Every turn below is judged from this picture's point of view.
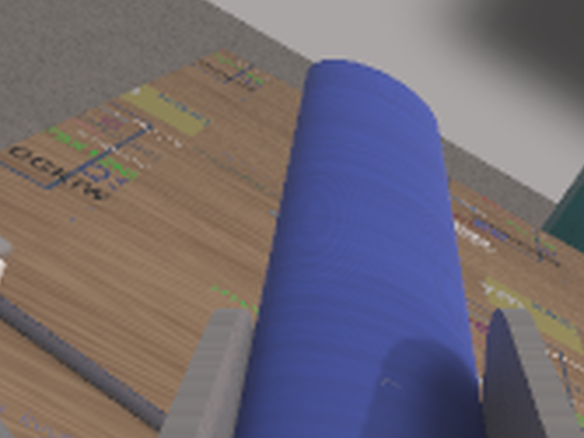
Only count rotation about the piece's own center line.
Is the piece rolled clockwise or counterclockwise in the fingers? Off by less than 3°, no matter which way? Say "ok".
clockwise
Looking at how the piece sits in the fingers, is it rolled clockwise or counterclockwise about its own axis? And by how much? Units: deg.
clockwise, 28°
